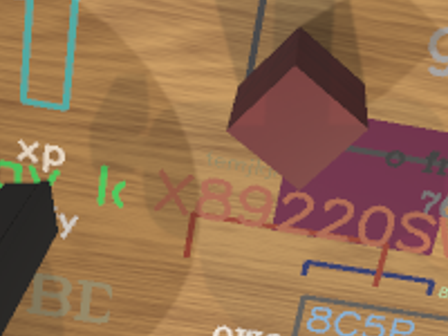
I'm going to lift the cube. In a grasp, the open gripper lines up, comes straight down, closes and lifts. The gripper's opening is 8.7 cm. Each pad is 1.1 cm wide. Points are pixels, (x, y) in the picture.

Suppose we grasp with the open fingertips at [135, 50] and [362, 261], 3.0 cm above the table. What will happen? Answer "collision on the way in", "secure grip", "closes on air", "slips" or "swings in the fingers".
closes on air
